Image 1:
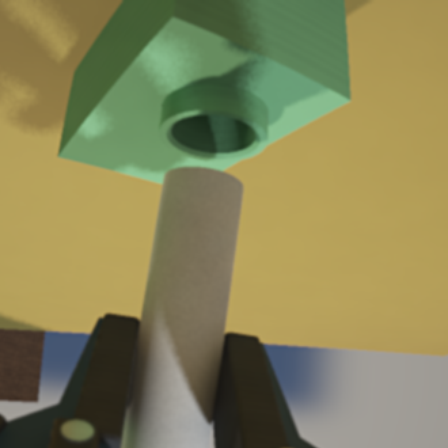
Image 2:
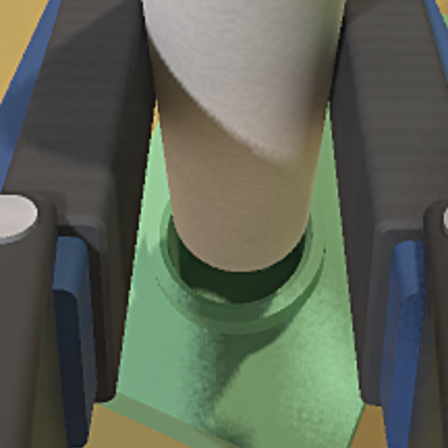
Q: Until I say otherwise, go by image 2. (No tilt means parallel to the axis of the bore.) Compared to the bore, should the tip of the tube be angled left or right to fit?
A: Right.

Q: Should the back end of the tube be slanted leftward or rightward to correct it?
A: It should be slanted leftward.

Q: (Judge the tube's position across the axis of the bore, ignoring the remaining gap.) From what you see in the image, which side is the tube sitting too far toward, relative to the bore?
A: The right

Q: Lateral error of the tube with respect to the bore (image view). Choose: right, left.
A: Right

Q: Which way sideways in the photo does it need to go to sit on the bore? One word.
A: left
